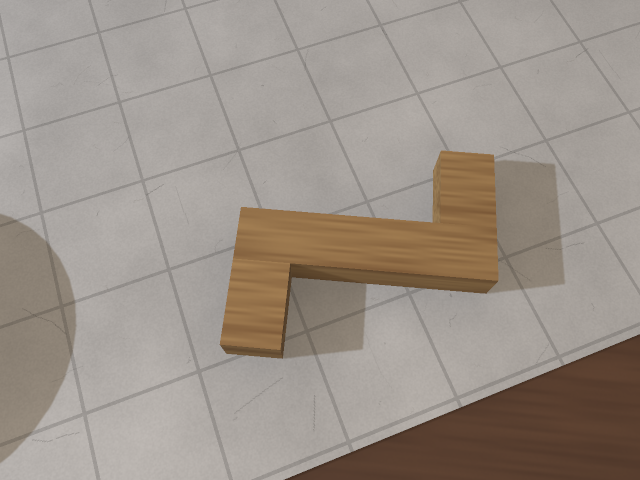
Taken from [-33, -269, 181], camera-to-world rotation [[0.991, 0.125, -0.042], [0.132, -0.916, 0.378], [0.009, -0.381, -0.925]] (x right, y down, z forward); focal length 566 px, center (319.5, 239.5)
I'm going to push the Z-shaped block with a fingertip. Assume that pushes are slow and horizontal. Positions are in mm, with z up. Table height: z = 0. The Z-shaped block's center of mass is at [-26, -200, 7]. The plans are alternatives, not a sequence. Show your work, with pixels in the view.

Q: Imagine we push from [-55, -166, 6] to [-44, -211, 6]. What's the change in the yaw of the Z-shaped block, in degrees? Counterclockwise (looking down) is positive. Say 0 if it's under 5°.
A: Center of mass: [364, 250]
Path: [291, 152] to [304, 275]
Looking along the push, its line passes 21 mm right of the center of mass.
Pushing on the right turns it counterclockwise.
Answer: 28

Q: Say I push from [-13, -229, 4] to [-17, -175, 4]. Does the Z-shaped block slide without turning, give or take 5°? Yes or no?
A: Center of mass: [364, 250]
Path: [393, 343] to [394, 190]
Looking along the push, its line passes 10 mm right of the center of mass.
Pushing on the right turns it counterclockwise.
Answer: No

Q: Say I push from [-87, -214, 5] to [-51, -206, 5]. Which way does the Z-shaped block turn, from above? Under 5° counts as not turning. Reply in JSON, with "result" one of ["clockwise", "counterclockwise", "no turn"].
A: Center of mass: [364, 250]
Path: [174, 267] to [286, 259]
The line of the push goes through the center of mass.
That leaves almost no lever to turn it.
Answer: {"result": "no turn"}

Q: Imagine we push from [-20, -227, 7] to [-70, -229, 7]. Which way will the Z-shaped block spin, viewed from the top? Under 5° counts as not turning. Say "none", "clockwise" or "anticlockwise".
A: Center of mass: [364, 250]
Path: [373, 331] to [215, 318]
Looking along the push, its line passes 27 mm left of the center of mass.
Pushing on the left turns it clockwise.
Answer: clockwise
